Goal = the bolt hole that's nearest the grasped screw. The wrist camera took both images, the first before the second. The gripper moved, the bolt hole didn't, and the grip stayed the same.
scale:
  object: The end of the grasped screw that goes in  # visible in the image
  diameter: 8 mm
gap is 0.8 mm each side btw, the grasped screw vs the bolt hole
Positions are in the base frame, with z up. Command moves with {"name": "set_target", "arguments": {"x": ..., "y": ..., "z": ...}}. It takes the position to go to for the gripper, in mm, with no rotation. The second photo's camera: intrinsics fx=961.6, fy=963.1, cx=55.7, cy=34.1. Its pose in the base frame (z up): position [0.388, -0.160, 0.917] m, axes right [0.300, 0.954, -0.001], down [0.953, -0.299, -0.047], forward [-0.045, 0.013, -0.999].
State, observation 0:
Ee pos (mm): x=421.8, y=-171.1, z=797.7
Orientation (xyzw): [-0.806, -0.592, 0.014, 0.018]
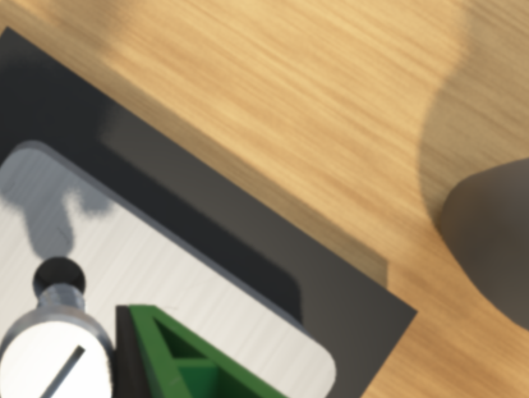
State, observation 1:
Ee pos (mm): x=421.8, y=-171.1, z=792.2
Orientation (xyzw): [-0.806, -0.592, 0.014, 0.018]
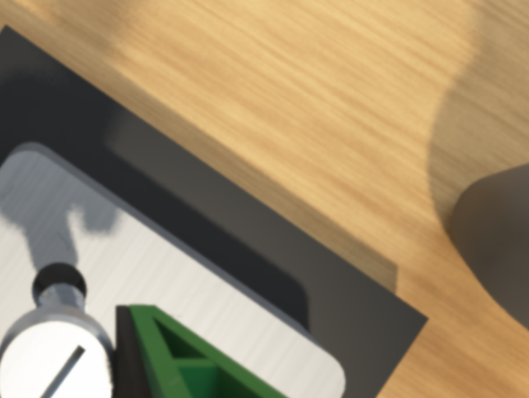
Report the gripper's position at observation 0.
x=421.8, y=-171.1, z=797.7
